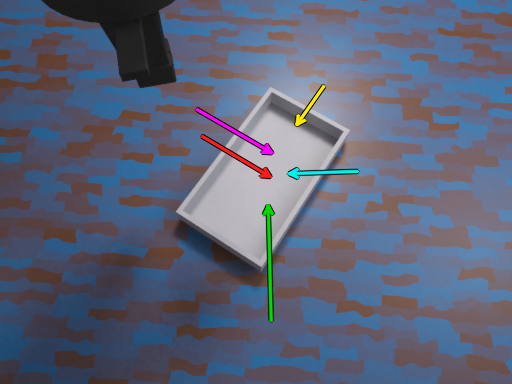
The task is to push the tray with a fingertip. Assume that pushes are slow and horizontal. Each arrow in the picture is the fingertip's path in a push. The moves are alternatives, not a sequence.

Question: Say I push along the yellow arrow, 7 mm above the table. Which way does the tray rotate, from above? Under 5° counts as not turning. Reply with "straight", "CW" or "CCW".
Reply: straight

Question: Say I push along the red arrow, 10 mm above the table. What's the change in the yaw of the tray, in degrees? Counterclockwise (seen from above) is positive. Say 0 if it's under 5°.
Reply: 0
